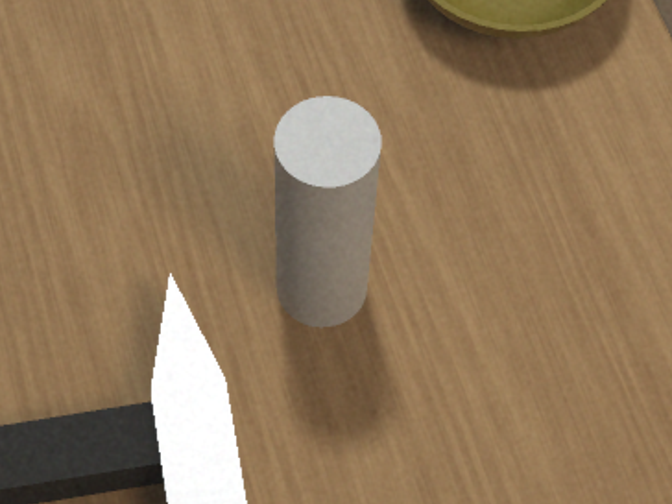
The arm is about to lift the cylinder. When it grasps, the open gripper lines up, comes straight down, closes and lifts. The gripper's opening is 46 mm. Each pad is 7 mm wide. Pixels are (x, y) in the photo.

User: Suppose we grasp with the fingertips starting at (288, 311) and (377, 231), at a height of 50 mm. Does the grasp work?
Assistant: No
